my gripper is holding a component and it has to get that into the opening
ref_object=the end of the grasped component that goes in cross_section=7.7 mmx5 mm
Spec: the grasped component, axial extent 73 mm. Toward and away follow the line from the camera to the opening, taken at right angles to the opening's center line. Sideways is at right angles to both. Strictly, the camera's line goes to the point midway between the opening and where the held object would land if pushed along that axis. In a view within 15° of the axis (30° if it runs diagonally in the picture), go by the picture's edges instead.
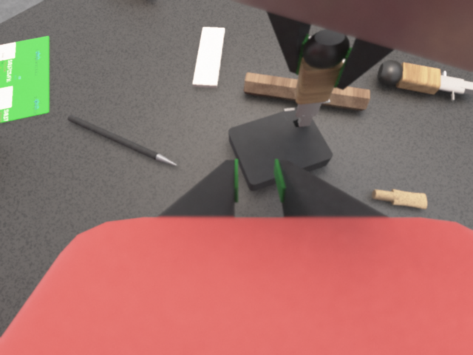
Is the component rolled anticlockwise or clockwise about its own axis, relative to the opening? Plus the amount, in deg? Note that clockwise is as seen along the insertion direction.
Clockwise, 16°

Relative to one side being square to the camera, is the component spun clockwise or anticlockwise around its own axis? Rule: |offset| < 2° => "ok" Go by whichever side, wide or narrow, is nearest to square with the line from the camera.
Anticlockwise

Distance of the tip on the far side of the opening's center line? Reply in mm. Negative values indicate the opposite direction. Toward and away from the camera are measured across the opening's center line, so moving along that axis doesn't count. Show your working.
Tip at (303, 123), opening at (299, 122)
Gap along the axis ≈ 1.9 mm
Pushed straight in, it lands at (303, 124)
Its miss has a component of 1.3 px nearer to the camera
Scale that way ≈ 1.18 px/mm
Offset = 1.3 / 1.18 = 1.1 mm
Answer: -1.1

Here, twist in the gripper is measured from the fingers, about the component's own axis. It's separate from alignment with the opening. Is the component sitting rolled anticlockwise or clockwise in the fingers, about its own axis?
Anticlockwise

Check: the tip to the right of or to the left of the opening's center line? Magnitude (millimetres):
Right, 2.9 mm

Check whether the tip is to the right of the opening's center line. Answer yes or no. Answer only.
Yes

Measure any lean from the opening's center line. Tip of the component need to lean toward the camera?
Yes

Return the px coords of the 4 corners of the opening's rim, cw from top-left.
(292, 120), (303, 117), (307, 124), (296, 127)

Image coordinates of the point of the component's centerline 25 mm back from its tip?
(310, 101)

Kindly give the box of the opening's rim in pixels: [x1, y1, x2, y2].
[292, 117, 307, 127]

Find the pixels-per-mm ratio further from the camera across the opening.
1.2

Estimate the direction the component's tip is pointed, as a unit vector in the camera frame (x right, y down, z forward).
[0.07, 0.36, 0.93]

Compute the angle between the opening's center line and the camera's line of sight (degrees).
37°

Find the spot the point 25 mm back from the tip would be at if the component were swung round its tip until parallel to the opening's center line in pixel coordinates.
(312, 99)
